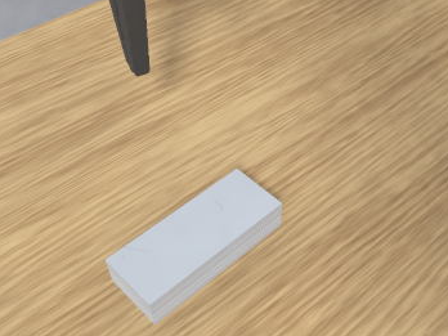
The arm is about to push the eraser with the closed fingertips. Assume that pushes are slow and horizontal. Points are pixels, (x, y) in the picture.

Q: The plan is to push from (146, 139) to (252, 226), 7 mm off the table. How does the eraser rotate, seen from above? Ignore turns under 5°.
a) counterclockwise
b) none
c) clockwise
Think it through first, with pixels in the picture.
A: In the picture, it goes mostly right.
The center of mass is at (198, 241).
The push's line passes above the center of mass.
Pushing right, above the center of mass, turns it clockwise.
Answer: c
